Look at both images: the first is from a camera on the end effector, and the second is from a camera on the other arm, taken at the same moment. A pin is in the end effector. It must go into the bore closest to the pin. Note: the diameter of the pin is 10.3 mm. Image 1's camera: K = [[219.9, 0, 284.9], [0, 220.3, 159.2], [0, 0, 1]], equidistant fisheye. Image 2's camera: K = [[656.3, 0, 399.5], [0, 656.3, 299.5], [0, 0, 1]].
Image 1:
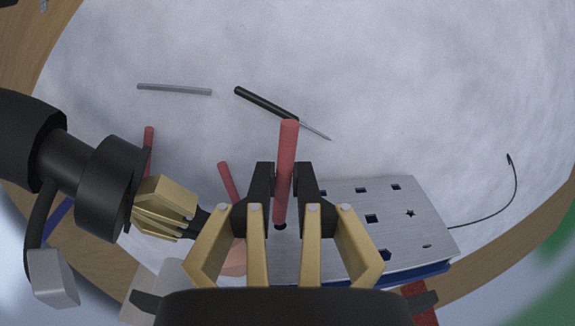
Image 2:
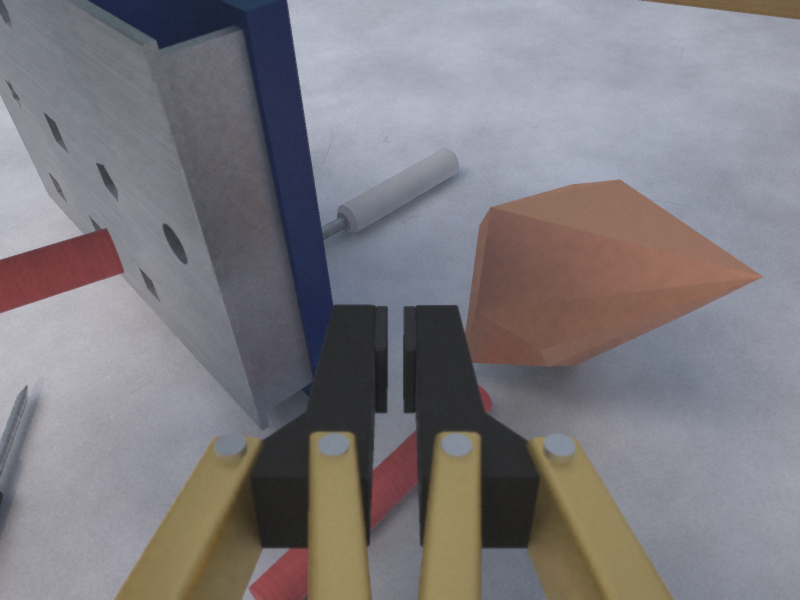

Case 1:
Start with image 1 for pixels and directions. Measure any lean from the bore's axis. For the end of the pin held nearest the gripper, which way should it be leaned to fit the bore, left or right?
left

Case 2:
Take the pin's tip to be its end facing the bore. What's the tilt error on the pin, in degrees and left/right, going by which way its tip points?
9° left

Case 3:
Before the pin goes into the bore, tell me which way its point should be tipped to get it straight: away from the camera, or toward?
Toward

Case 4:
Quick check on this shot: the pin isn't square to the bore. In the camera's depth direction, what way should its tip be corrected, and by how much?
Toward the camera, 4°

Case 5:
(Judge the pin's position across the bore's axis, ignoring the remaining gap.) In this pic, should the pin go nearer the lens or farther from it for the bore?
Farther

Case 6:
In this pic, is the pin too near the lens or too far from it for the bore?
Too near
